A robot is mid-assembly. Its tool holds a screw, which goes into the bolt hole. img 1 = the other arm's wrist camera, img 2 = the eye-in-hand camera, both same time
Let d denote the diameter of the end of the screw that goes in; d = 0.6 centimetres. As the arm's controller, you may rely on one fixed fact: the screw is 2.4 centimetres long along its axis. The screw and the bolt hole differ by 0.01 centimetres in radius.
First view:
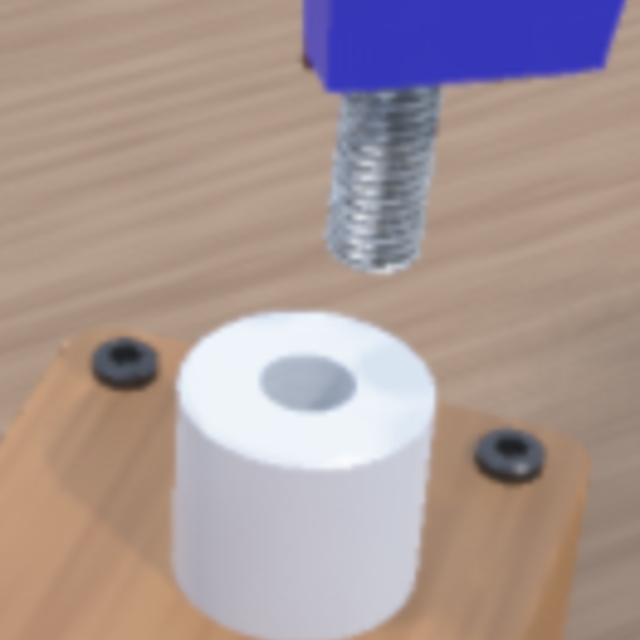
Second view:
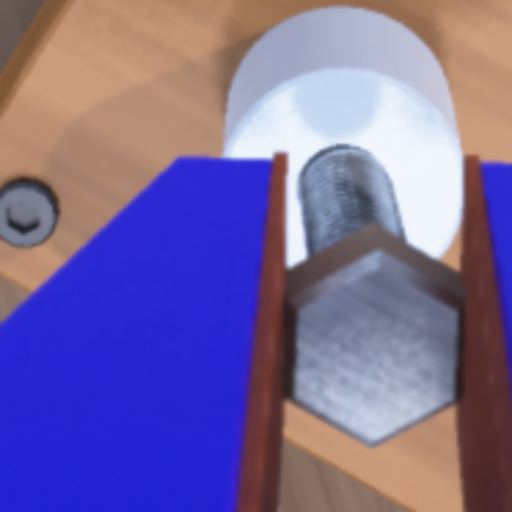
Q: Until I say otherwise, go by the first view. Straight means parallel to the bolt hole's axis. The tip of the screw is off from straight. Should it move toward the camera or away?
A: toward

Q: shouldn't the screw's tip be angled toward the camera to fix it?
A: yes

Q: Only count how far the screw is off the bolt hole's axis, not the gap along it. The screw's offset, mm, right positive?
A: 3 mm

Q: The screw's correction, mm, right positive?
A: -3 mm

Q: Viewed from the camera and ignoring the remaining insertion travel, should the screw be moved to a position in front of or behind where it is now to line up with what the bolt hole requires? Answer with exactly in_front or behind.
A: in_front

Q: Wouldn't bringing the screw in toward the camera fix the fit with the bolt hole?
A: Yes

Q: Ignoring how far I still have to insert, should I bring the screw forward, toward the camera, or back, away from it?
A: I should bring it forward.

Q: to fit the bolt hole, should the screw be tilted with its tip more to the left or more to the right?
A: right

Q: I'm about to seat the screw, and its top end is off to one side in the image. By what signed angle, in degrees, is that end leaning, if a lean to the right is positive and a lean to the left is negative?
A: 1.7°
